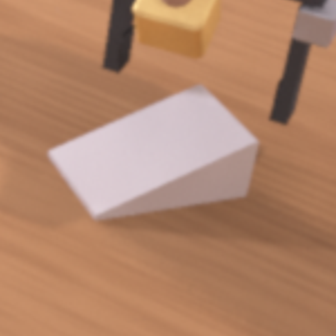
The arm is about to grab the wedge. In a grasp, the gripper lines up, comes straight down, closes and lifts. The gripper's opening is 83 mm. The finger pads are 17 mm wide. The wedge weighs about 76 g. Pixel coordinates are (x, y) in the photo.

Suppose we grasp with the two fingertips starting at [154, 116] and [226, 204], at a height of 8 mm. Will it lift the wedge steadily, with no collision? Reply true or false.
true
